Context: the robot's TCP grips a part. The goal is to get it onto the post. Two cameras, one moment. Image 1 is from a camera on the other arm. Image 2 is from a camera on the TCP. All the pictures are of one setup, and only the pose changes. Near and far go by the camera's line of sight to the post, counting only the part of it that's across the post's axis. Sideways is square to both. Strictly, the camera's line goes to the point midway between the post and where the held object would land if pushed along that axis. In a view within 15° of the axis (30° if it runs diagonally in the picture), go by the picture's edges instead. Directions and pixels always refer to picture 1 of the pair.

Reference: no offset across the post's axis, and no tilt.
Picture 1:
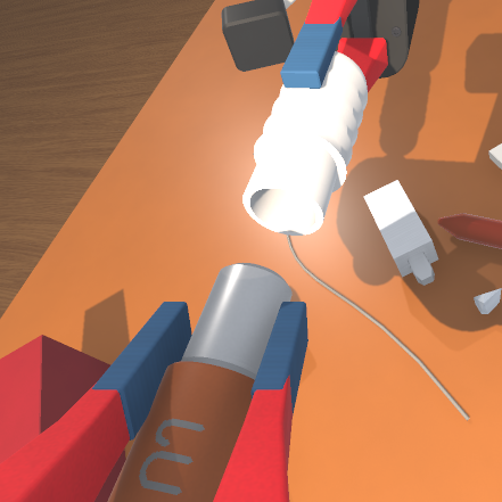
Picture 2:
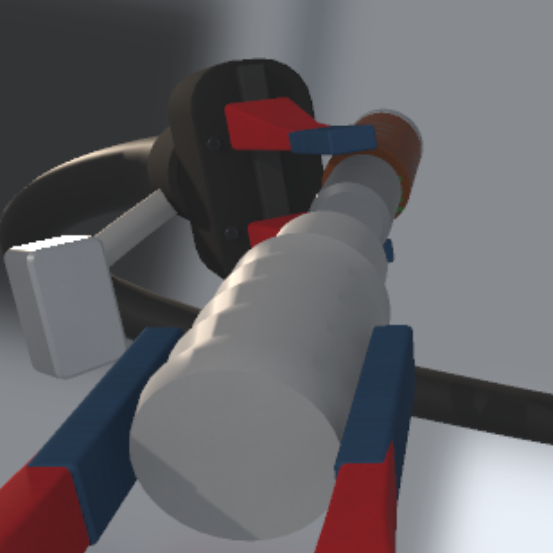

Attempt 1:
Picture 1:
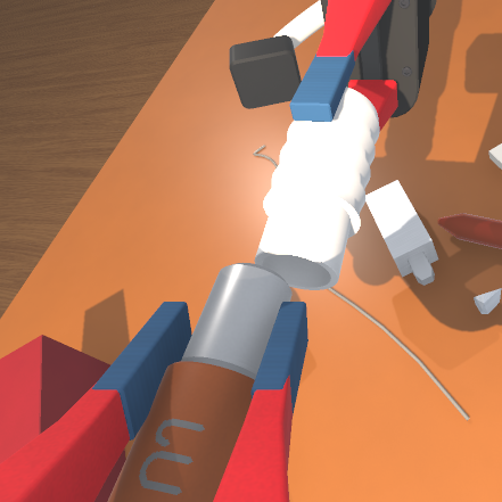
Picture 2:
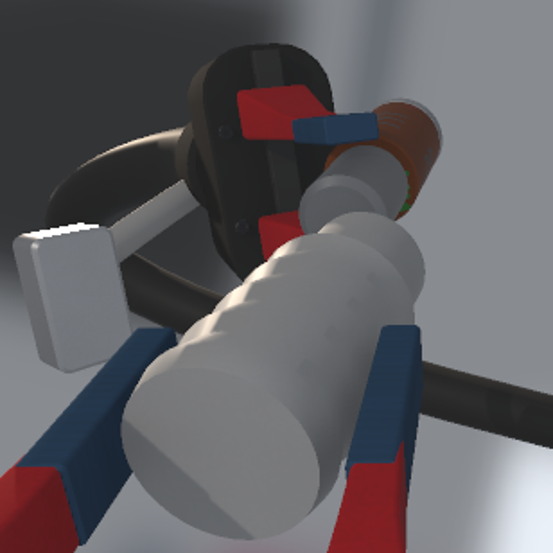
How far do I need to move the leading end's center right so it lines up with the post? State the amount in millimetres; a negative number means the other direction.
-10.3
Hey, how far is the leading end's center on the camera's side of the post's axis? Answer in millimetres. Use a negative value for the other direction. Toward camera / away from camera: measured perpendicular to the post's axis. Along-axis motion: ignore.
-4.3
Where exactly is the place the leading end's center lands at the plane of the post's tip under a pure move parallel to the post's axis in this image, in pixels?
(288, 296)

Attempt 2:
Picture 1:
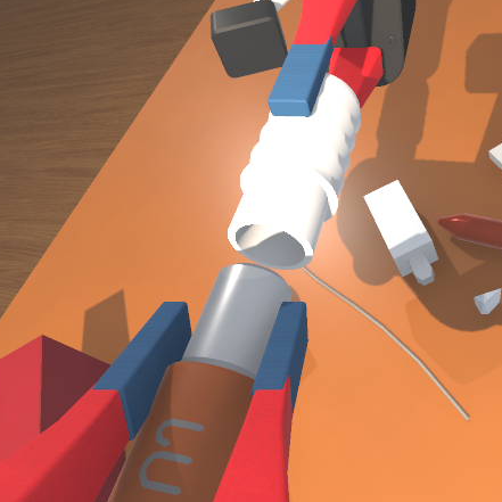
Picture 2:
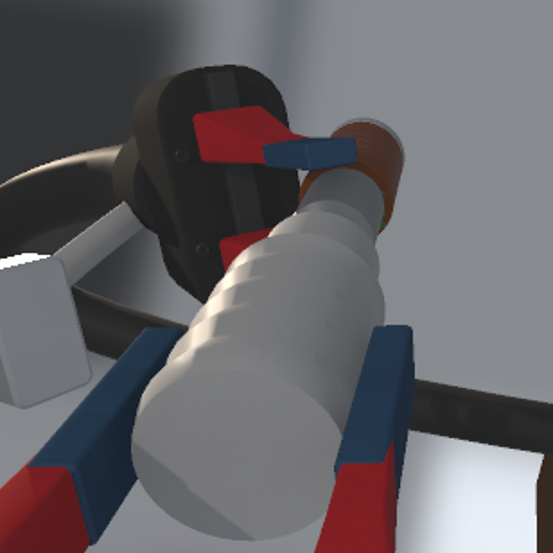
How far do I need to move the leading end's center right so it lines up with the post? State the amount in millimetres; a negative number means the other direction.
-0.1
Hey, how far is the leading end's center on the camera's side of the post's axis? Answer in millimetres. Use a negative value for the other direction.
0.0
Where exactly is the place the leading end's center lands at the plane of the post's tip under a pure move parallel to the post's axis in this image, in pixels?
(257, 279)
